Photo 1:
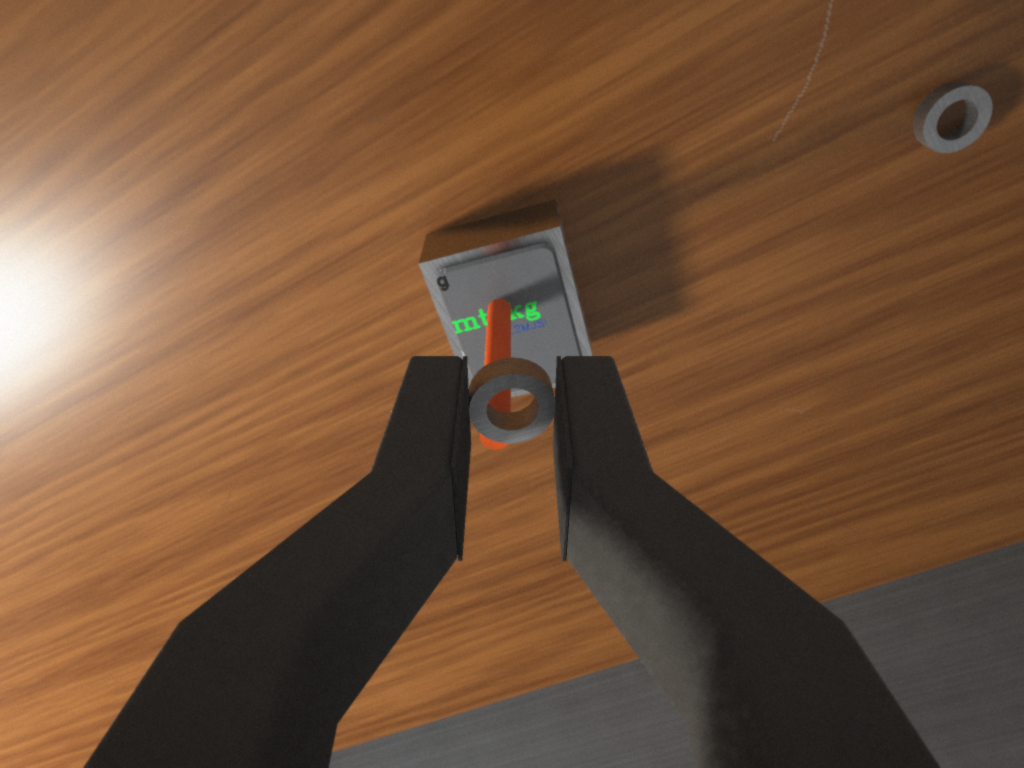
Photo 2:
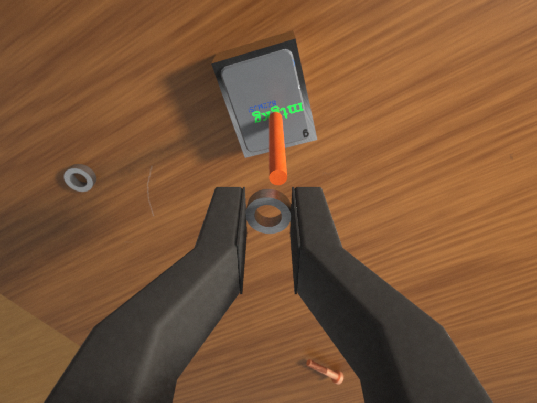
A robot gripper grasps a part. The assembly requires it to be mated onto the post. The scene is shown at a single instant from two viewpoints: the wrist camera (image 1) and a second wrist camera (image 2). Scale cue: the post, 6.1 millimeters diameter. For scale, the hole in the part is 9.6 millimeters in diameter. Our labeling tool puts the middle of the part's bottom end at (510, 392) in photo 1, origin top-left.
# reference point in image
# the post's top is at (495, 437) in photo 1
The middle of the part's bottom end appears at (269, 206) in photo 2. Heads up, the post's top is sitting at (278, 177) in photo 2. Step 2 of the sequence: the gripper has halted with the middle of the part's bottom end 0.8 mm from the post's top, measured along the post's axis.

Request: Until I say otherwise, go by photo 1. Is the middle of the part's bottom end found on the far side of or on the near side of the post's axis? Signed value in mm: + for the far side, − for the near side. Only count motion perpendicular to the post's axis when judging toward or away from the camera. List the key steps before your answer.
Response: Photo 1: leading end at (510, 392), post at (495, 437)
Photo 2: leading end at (269, 206), post at (278, 177)
Let g be the gap along the axis, d the offset away from photo 1's camera, and s the offset to the right in photo 1
s ≈ 2.7 mm
In photo 1 it looks -8.6 mm out along the axis: 0.64 g + 0.77 d - 0.01 s = -8.6
In photo 2 it looks 10.3 mm out along the axis: 0.52 g - 0.85 d - 0.06 s = 10.3
Solving: g = 0.8 mm, d = -11.8 mm
Answer: -11.8
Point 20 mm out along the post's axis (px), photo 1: (493, 511)
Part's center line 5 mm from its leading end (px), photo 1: (512, 408)
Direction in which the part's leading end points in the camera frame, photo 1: [-0.08, -0.58, 0.81]
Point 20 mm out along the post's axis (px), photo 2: (279, 213)
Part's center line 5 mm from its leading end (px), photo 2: (268, 215)
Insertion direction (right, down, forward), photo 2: [0.00, -0.58, 0.82]
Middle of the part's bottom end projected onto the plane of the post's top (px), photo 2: (269, 205)
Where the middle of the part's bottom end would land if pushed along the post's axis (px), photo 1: (510, 389)
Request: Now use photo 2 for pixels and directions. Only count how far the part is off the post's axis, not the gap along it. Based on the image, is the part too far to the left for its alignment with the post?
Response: Yes
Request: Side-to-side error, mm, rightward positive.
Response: -3.3 mm
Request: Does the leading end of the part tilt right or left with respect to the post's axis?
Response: Right
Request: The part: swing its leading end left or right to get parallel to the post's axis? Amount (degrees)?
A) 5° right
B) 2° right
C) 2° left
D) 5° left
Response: D
